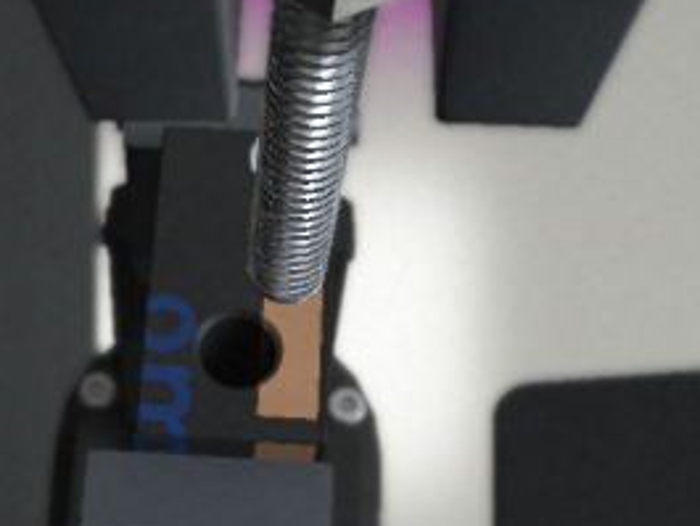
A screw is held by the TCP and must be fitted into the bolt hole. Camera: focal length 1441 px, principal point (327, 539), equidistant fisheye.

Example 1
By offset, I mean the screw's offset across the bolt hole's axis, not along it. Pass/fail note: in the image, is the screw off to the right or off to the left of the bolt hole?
Off to the right
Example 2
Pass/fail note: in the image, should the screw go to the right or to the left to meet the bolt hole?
To the left
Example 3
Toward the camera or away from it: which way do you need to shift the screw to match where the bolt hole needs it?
Toward
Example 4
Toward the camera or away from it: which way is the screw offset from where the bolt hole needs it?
Away
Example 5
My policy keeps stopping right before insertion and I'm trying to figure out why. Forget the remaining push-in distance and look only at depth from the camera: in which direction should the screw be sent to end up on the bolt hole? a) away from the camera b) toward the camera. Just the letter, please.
b
